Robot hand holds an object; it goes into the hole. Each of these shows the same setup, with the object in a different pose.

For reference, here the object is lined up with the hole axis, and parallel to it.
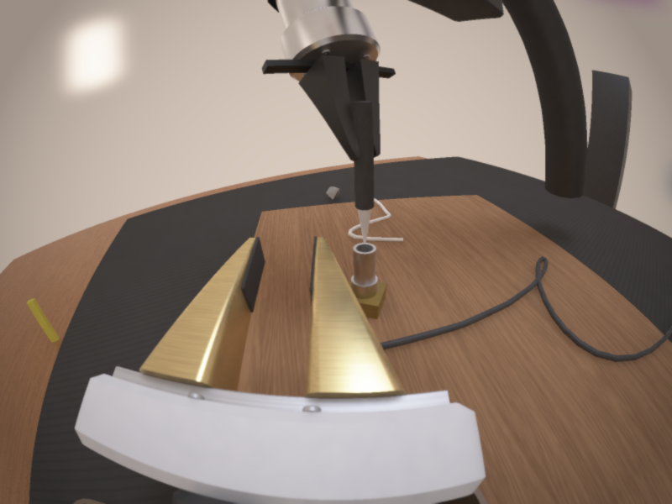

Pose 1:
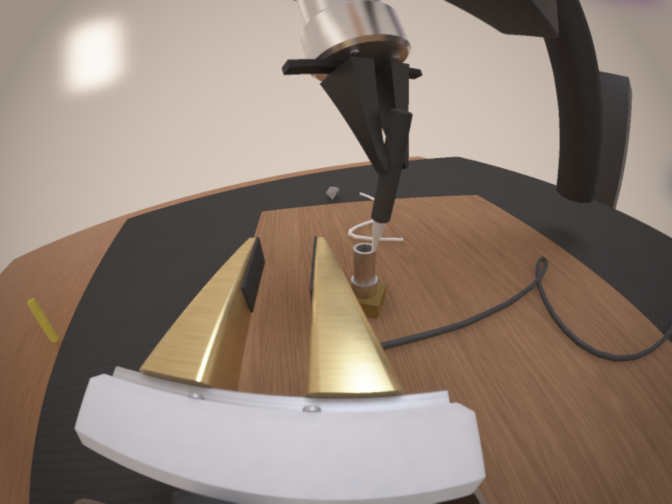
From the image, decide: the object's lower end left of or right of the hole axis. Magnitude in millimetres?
Right, 6.4 mm
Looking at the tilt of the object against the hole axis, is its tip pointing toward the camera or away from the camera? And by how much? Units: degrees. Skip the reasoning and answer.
Away, 6°
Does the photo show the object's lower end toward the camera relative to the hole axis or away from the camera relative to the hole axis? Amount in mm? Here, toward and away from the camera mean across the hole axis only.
Toward, 7.5 mm

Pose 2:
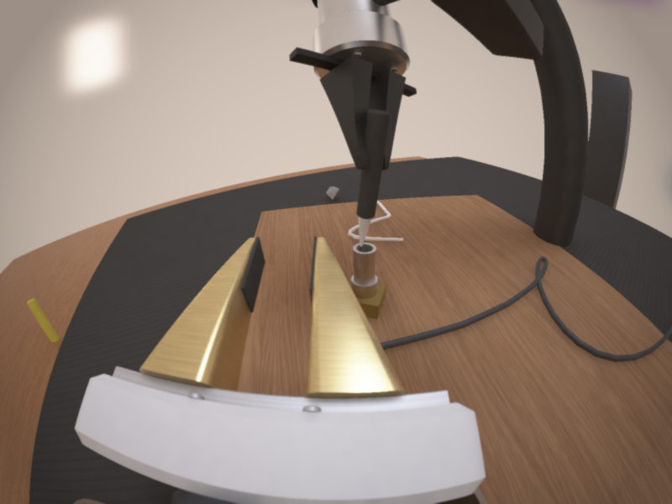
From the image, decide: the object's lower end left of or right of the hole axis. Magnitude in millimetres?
Left, 2.8 mm
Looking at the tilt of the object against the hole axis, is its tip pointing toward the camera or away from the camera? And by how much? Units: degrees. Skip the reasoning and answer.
Away, 8°
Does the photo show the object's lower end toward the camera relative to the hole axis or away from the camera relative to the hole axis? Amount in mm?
Away, 3.3 mm

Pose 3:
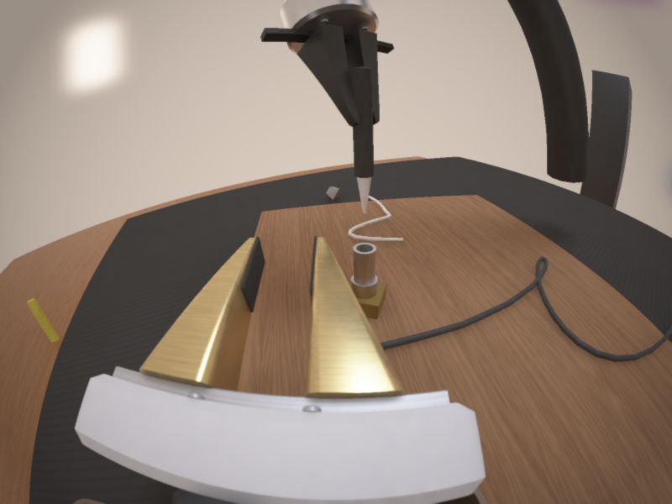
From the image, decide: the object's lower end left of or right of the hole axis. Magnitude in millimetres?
0.0 mm
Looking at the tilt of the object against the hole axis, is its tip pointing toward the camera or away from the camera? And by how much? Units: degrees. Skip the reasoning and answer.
0°
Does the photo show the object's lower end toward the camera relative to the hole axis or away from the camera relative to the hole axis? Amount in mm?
Away, 1.3 mm

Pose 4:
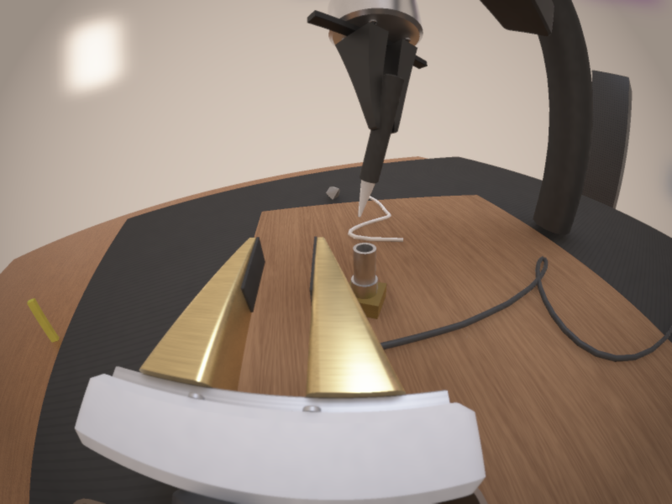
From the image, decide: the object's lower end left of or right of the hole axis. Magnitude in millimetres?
Left, 3.9 mm
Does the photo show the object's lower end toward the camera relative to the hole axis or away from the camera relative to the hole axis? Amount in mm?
Away, 1.0 mm

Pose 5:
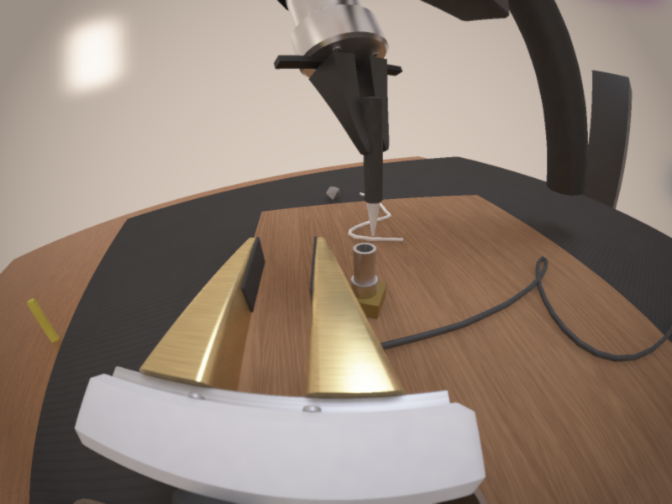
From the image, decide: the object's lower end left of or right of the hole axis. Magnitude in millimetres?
Right, 6.5 mm
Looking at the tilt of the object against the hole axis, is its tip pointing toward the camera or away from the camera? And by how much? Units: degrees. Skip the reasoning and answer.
0°
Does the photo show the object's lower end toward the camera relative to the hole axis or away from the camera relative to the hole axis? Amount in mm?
Away, 5.4 mm

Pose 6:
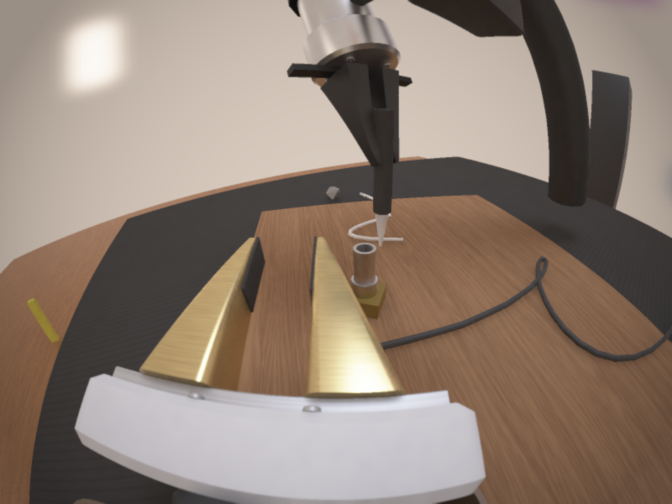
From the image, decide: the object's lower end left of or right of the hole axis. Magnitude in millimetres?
Right, 12.3 mm
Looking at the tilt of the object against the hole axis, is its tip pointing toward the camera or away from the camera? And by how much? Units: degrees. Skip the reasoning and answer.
Toward, 1°
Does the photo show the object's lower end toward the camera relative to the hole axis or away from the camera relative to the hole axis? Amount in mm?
Away, 3.6 mm

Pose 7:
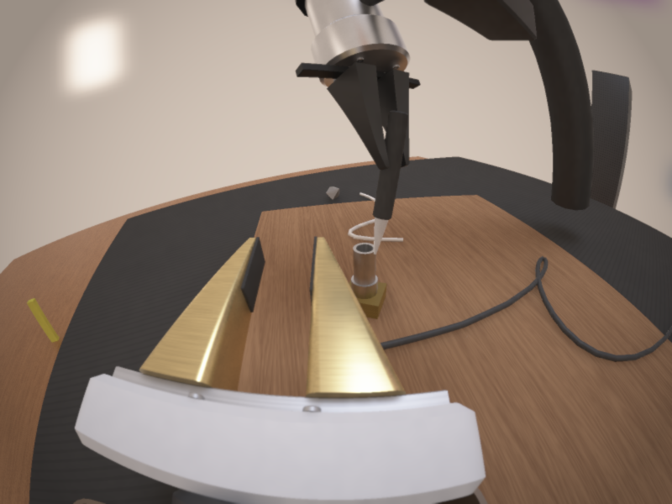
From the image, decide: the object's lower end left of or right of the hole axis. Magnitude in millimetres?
Right, 7.9 mm
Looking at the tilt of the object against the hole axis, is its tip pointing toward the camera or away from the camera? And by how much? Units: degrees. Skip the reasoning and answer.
Toward, 9°
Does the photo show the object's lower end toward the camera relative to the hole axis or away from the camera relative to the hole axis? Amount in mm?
Toward, 9.4 mm
